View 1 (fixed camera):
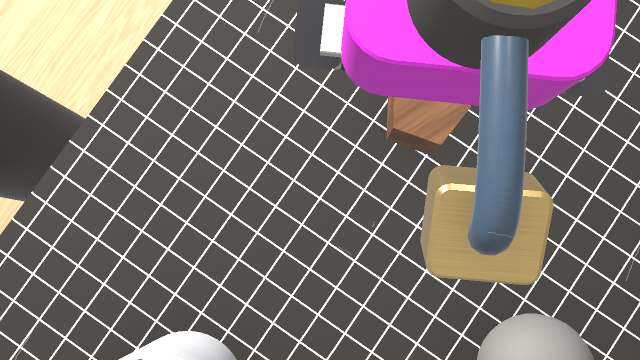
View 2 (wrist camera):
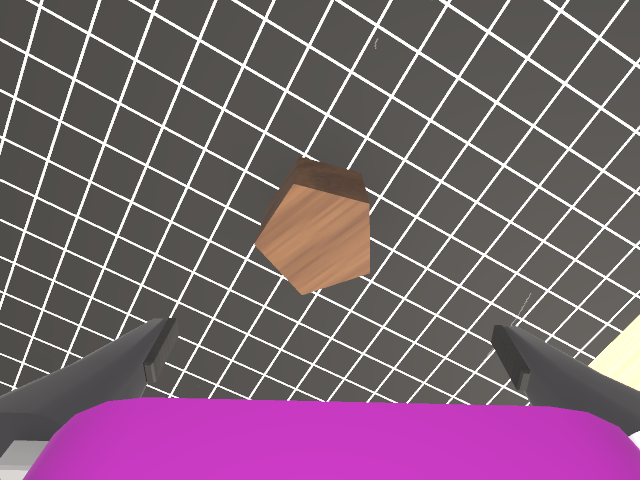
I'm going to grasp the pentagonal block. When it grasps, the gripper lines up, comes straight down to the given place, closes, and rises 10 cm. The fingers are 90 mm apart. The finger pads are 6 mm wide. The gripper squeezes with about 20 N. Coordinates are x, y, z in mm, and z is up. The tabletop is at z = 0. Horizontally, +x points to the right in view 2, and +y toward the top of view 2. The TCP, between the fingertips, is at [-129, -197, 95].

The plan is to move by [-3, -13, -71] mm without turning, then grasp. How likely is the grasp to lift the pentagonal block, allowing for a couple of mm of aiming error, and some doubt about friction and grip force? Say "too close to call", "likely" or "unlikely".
too close to call
